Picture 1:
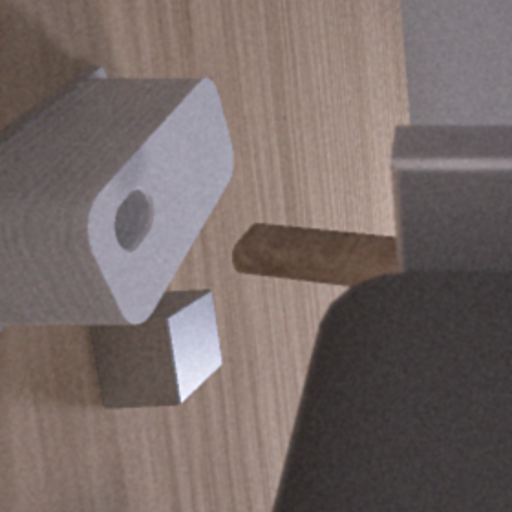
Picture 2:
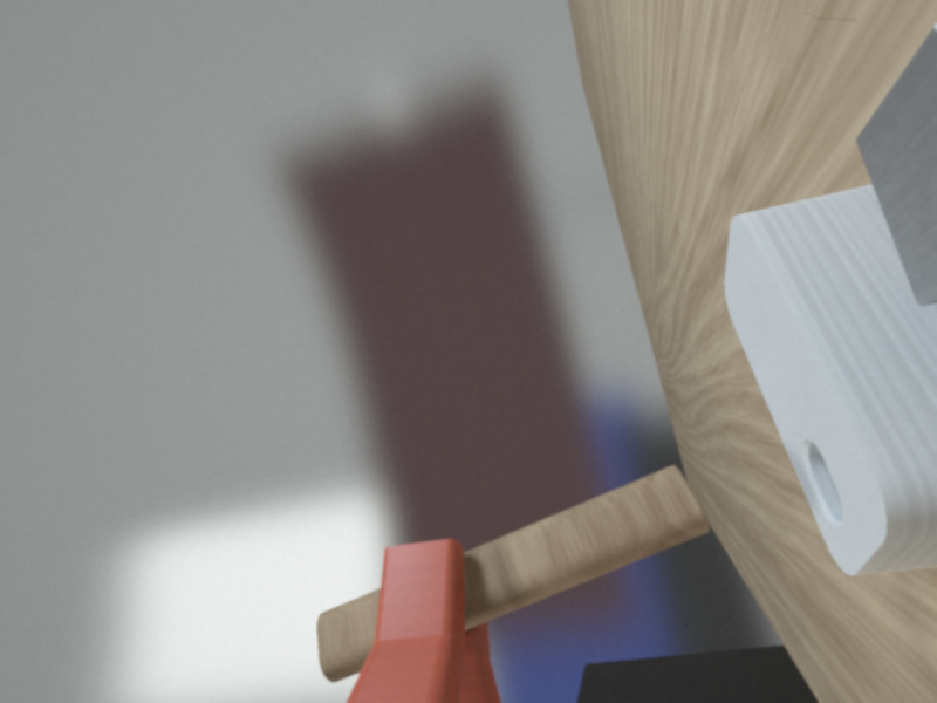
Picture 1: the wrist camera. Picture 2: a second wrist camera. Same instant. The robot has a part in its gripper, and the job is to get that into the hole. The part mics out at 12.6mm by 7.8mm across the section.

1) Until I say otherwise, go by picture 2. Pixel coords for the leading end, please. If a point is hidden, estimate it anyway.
(692, 496)
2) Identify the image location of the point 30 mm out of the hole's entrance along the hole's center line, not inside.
(649, 504)
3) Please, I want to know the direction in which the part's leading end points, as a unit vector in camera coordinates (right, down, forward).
[0.90, -0.41, -0.10]
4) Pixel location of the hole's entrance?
(821, 481)
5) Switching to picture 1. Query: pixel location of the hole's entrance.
(135, 218)
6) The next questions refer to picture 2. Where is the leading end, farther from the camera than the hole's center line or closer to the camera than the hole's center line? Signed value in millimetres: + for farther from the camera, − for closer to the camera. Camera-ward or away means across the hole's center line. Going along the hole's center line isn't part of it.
-6.5
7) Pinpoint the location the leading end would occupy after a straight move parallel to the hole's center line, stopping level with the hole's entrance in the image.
(833, 477)
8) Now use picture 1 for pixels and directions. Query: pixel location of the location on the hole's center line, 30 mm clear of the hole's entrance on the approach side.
(278, 218)
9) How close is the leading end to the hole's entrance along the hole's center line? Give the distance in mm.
22.9 mm
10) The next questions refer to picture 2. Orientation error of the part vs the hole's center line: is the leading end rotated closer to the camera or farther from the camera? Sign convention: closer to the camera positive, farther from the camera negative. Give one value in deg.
-1
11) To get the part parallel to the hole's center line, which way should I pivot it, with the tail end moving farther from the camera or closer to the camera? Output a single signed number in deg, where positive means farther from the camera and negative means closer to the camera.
1
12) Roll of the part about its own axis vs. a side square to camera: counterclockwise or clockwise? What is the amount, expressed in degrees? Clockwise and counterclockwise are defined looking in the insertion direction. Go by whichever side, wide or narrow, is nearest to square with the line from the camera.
19° counterclockwise
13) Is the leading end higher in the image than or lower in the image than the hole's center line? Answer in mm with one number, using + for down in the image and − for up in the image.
-0.4
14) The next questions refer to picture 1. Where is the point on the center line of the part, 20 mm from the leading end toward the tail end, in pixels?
(334, 257)
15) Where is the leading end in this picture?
(248, 247)
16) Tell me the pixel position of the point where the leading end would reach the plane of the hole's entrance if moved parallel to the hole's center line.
(140, 247)
